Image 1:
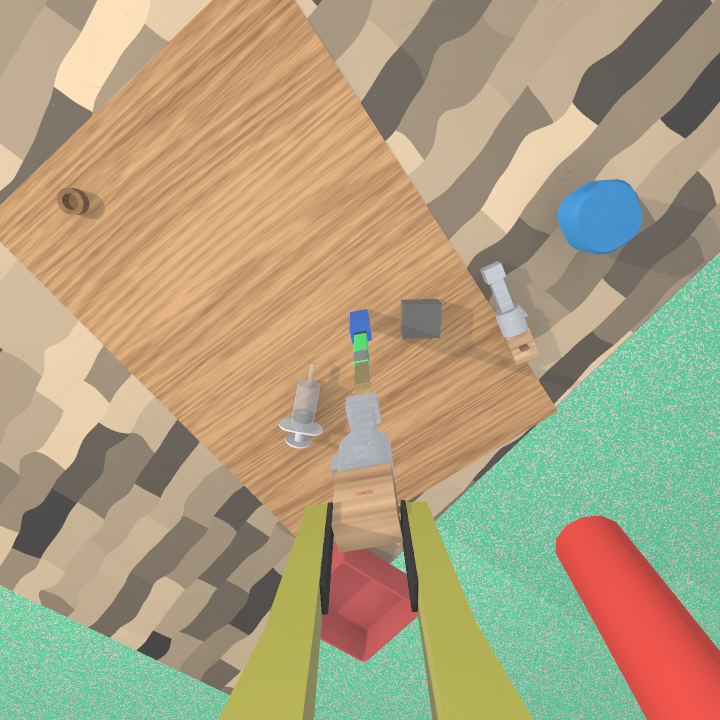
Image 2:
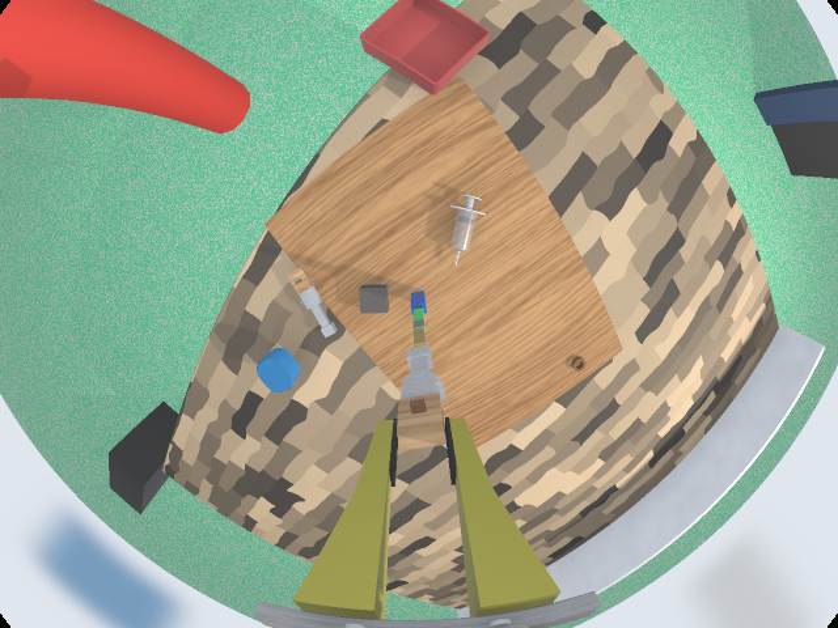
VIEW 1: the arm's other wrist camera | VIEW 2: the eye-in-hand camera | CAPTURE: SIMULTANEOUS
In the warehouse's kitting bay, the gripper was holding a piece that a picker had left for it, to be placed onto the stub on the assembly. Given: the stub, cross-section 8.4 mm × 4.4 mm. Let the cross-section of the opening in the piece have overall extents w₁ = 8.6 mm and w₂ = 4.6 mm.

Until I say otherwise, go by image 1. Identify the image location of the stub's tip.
(362, 387)
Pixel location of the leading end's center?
(363, 404)
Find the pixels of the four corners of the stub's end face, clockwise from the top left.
(354, 384), (369, 382), (370, 389), (355, 392)
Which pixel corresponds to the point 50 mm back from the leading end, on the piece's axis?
(365, 460)
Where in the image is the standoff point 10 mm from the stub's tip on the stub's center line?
(362, 394)
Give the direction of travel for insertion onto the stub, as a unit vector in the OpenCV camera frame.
[-0.02, -0.34, 0.94]
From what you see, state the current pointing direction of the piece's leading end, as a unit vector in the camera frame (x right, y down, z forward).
[-0.02, -0.34, 0.94]
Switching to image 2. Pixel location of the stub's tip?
(419, 345)
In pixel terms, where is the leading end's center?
(419, 354)
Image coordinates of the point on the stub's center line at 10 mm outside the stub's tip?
(419, 351)
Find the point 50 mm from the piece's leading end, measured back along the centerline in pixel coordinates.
(420, 392)
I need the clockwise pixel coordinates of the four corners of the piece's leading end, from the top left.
(407, 349), (429, 345), (432, 360), (410, 364)
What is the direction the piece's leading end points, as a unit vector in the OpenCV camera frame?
[-0.01, -0.30, 0.95]
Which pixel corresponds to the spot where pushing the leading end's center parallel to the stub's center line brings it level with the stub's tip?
(419, 344)
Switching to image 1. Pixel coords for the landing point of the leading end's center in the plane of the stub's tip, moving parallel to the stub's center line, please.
(362, 389)
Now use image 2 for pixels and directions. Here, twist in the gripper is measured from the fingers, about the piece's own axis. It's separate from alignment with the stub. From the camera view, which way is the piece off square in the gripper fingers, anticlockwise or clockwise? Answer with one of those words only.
anticlockwise
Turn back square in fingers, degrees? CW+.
+10°
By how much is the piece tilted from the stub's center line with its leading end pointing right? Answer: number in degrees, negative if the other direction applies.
0
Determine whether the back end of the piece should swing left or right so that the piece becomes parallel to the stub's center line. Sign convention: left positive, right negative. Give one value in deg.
0
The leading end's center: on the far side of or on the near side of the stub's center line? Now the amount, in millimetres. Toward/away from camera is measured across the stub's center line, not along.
Near side, 1.2 mm
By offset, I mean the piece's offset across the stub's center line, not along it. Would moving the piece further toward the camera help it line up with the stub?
No
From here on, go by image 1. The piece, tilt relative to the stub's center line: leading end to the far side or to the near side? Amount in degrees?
0 degrees
